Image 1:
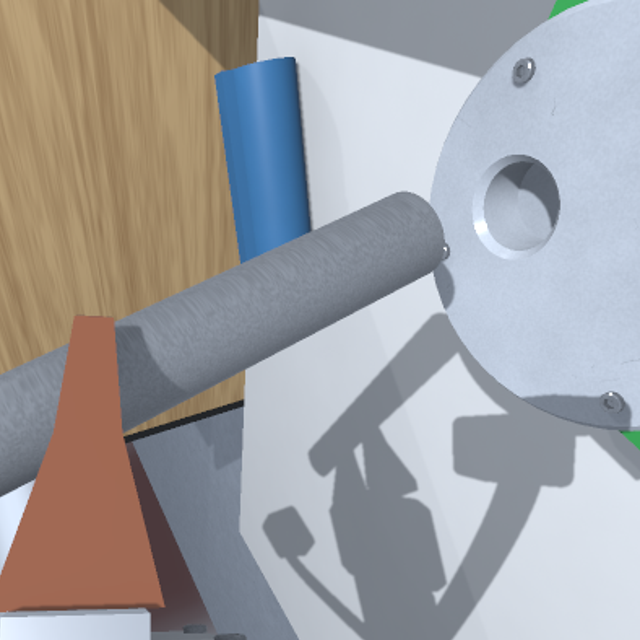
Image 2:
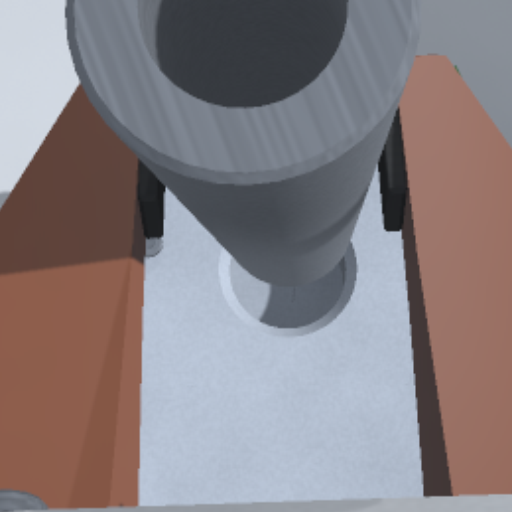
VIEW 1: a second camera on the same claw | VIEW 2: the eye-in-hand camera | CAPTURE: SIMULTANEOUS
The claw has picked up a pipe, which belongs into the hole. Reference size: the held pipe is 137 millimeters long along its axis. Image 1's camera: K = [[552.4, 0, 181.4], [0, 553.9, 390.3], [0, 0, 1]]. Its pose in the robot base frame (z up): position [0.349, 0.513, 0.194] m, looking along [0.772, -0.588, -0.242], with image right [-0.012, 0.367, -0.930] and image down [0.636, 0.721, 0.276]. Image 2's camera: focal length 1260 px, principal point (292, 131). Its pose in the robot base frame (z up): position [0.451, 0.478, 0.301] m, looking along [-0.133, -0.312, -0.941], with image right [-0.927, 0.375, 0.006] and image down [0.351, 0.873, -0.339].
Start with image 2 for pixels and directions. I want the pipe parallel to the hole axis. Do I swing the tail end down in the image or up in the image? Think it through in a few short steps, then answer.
Tip at (288, 221)
50 mm back along its center line: (280, 184)
If it were straight, that would be at (289, 116)
The difference has a component of 66.2 px down in the image
At about 7.4 px/mm, that's 66.2 / 7.4 = 8.9 mm
Its tail end leans asin(8.9 / 50) = 10° that way, so its tip points up in the image
So: Up

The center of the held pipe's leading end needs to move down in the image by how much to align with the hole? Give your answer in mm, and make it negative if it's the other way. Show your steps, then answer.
Tip at (288, 221), hole at (287, 267)
Gap along the axis ≈ 32.5 mm
Pushed straight in, it lands at (287, 268)
Its miss has a component of 0.4 px down in the image
Scale that way ≈ 5.14 px/mm
Offset = 0.4 / 5.14 = 0.1 mm
So: -0.1

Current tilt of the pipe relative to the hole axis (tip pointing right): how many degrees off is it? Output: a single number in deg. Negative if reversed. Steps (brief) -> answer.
Tip at (288, 221)
50 mm back along its center line: (280, 184)
If it were straight, that would be at (289, 116)
The difference has a component of 9.0 px left
At about 7.79 px/mm, that's 9.0 / 7.79 = 1.2 mm
Its tail end leans asin(1.2 / 50) = 1° that way, so its tip points right
So: 1
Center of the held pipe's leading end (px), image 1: (408, 235)
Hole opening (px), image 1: (512, 208)
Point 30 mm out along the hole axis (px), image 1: (417, 232)
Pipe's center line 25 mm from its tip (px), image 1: (328, 274)
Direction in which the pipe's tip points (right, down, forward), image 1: [0.86, -0.44, 0.26]
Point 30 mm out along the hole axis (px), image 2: (288, 225)
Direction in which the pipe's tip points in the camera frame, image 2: [0.02, 0.16, 0.99]
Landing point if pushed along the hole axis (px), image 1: (512, 209)

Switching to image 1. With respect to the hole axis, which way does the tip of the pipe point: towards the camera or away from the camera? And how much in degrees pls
3 degrees away
